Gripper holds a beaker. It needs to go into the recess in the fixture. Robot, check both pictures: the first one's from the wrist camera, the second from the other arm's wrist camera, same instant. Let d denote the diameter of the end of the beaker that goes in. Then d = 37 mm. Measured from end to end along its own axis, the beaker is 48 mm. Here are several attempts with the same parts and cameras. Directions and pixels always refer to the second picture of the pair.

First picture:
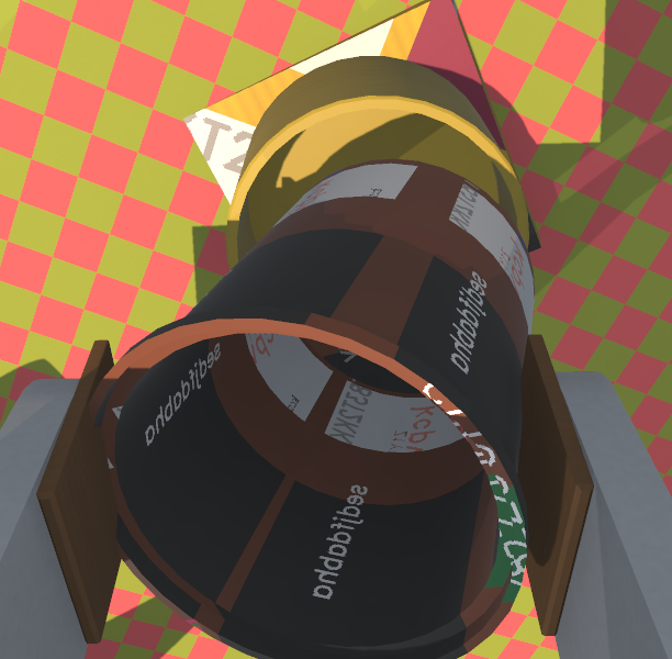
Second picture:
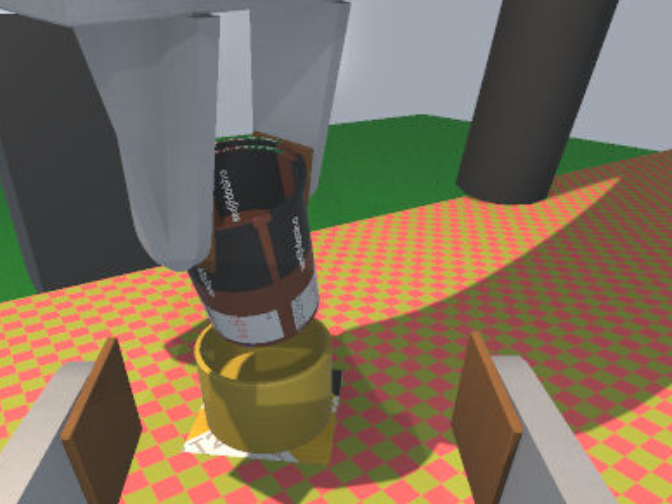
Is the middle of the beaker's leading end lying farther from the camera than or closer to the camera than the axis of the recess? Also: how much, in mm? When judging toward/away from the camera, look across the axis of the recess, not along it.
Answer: farther, 2 mm
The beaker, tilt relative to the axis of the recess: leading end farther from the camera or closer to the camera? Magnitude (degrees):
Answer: farther, 14°
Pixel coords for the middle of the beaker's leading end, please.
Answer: x=264, y=304
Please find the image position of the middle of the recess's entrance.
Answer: x=263, y=341
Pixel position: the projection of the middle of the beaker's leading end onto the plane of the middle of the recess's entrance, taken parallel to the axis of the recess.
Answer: x=267, y=337
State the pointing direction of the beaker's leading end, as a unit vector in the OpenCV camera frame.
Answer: [0.14, 0.65, 0.74]

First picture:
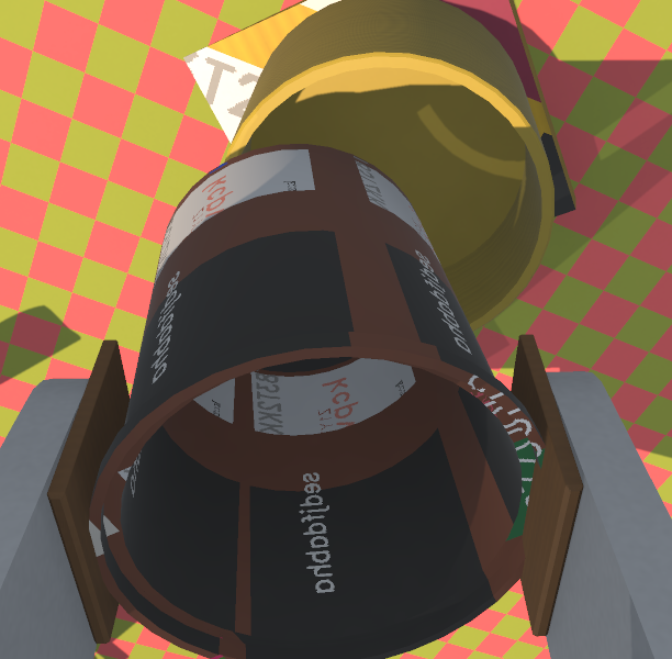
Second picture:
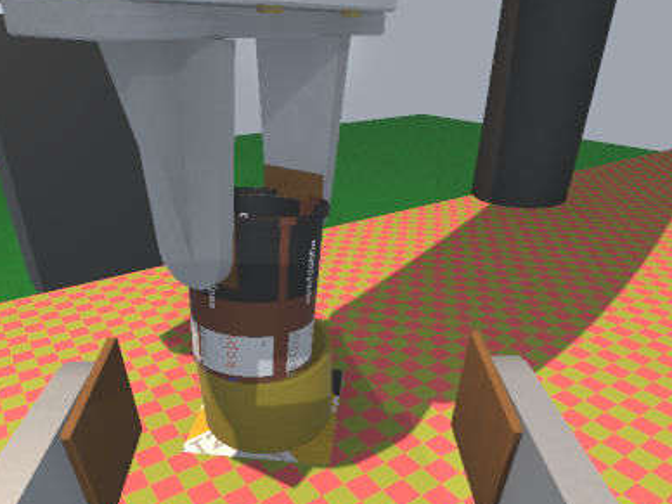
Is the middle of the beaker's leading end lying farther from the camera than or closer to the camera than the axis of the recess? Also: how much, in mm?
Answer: closer, 13 mm
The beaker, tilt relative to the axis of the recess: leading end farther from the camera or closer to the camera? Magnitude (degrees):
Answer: closer, 8°
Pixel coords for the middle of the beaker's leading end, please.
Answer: x=253, y=352
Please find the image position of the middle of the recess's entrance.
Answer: x=263, y=341
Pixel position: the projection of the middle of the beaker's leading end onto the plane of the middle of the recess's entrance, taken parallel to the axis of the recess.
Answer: x=254, y=364
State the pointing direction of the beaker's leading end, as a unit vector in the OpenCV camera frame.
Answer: [-0.06, 0.91, 0.42]
